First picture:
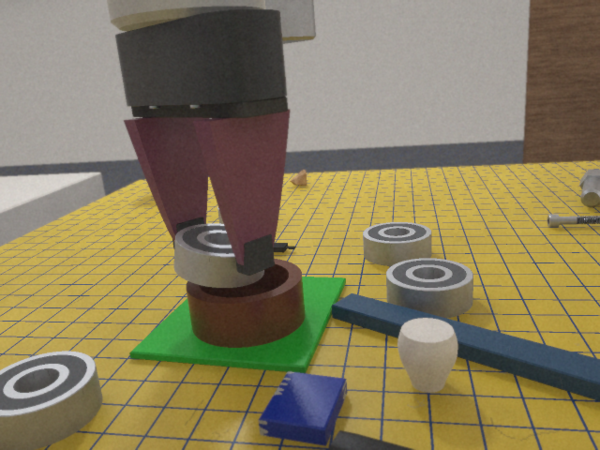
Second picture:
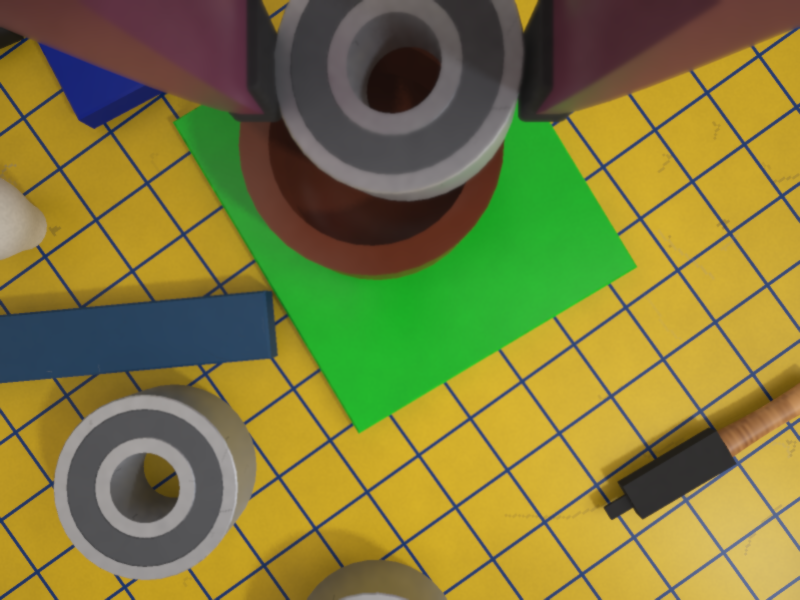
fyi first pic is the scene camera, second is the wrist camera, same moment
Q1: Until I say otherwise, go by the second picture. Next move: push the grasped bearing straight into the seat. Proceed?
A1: Not yet. Tilt the grasped bearing's back end 10 degrees right and 6 degrees to the far side, pivoting on its leading end. Shift the grasped bearing 8.4 mm left and 7.8 mm to the near side. Then slide it straight in.
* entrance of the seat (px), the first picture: (244, 278)
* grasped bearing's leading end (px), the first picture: (219, 267)
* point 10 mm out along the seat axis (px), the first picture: (242, 259)
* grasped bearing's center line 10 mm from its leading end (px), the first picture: (221, 249)
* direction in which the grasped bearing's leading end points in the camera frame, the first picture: [-0.11, 0.94, 0.32]
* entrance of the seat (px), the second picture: (371, 142)
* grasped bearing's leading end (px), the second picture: (406, 90)
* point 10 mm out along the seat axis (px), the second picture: (367, 126)
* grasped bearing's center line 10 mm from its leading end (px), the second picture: (398, 73)
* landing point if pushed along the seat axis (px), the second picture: (406, 103)
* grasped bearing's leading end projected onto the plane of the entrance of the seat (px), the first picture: (221, 280)

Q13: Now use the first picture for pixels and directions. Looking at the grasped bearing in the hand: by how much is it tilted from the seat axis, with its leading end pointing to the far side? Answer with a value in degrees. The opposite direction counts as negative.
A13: 4
